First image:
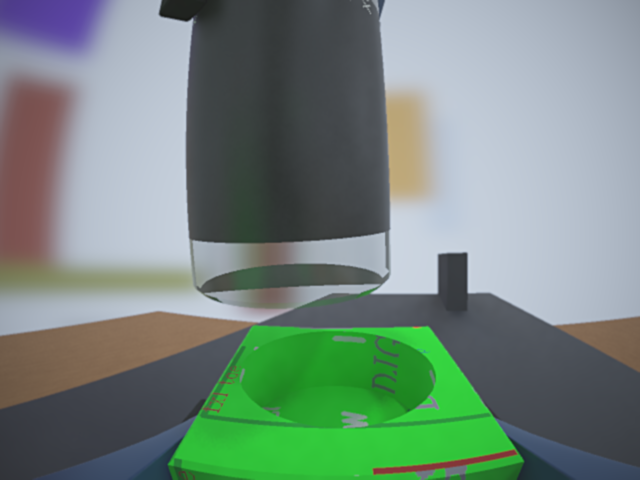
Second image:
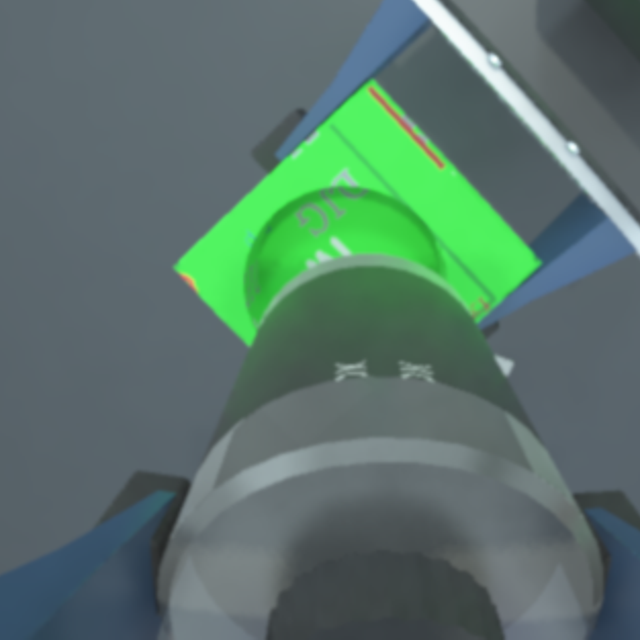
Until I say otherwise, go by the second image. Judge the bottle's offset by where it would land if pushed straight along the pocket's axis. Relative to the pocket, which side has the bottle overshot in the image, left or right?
Right

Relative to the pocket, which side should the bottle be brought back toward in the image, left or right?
Left

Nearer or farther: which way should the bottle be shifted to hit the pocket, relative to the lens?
Nearer

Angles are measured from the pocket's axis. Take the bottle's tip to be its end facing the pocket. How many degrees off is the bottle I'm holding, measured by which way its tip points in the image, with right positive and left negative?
-2°

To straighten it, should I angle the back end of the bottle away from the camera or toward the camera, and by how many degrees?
Toward the camera, 2 degrees

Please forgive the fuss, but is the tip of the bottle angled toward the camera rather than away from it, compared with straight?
Yes
